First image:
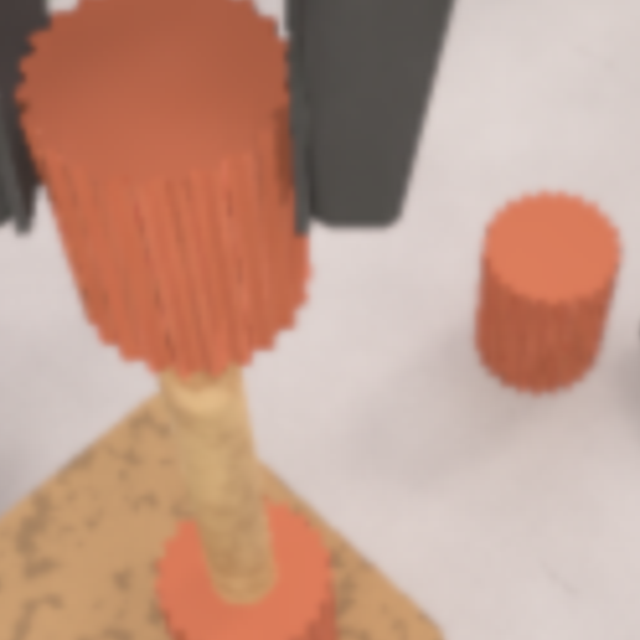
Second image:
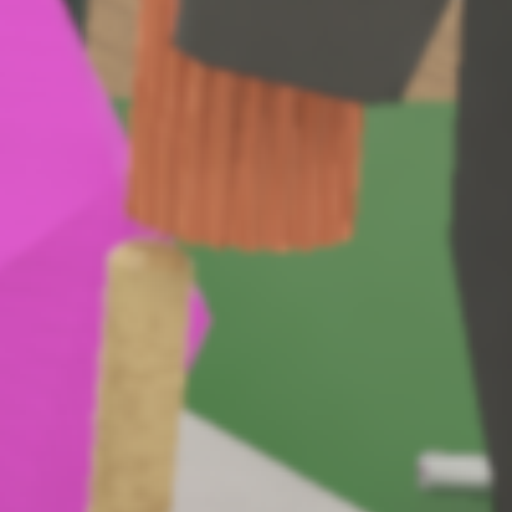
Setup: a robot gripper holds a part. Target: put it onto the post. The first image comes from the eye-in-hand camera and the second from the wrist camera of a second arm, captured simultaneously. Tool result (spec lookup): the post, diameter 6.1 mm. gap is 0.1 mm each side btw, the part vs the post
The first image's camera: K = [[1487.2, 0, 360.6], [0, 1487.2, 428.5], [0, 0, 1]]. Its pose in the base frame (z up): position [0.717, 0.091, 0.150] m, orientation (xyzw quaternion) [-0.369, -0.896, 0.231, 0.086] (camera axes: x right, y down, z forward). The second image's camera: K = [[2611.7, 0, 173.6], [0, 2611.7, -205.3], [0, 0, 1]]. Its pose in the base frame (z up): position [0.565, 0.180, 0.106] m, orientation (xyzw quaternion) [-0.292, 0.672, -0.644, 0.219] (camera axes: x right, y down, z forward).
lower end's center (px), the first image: (196,279)
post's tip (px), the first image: (198,367)
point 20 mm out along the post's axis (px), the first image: (160,192)
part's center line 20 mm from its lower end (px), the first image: (158,89)
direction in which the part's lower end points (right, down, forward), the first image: [0.02, 0.48, 0.88]
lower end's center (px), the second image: (238,221)
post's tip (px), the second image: (152,245)
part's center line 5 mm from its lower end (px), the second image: (243,152)
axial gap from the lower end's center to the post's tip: 2.1 mm
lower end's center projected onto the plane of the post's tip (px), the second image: (235,250)
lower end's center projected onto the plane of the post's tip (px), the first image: (199,296)

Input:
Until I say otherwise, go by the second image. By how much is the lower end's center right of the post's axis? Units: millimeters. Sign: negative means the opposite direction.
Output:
+6.0

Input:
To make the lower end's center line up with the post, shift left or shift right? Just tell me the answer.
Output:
left

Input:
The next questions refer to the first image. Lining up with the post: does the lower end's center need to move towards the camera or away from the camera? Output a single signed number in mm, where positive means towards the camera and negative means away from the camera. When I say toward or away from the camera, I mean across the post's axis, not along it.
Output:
+5.9

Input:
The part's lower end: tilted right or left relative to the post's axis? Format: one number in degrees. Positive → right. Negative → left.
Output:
0.0
